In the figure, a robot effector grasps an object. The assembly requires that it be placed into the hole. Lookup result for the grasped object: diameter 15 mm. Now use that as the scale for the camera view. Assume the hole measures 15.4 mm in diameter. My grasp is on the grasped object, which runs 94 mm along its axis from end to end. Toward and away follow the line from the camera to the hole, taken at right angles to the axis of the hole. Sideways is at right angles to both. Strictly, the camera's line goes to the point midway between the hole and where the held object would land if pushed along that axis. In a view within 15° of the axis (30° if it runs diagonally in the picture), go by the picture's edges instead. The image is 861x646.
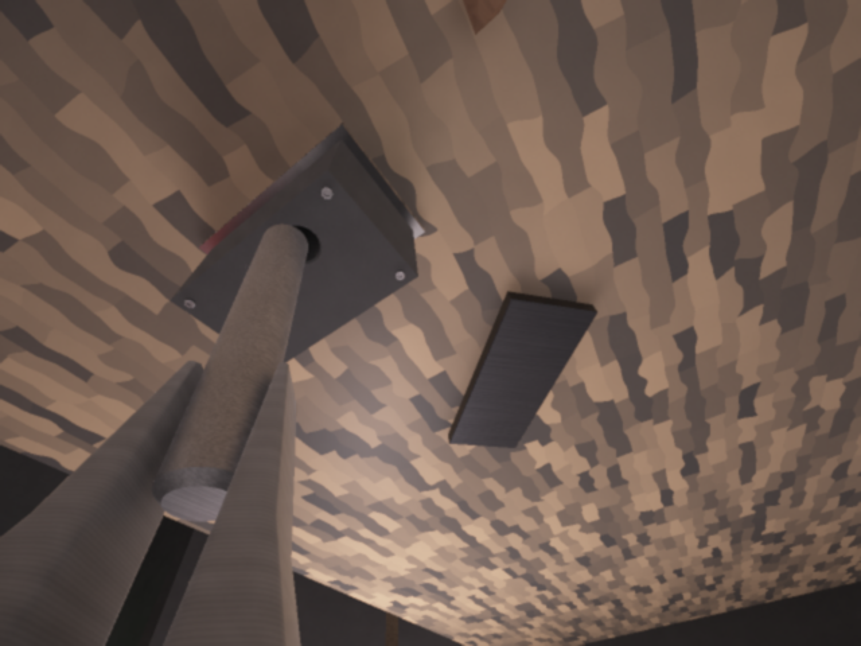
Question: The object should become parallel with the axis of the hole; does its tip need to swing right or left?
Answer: right
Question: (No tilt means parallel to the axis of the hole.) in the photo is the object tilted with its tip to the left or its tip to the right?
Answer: left
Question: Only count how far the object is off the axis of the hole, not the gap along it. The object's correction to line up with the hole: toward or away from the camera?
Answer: Away
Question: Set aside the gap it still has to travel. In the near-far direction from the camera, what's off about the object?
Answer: It's too near the camera.
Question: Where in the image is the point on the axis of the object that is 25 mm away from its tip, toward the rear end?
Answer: (274,278)
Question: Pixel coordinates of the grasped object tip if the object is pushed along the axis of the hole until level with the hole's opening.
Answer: (292,230)
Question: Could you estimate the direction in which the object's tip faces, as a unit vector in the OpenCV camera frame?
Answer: [-0.15, -0.61, 0.78]
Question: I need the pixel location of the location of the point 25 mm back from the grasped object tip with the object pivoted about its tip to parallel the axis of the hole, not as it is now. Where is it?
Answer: (268,278)
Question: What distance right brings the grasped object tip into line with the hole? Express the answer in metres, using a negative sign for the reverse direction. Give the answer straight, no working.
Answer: 0.004
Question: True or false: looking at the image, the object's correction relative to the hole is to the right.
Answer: True
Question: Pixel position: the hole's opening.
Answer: (299,245)
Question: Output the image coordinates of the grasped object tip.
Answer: (286,242)
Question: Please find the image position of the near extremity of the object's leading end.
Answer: (292,229)
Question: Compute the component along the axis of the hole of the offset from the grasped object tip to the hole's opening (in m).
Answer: 0.010
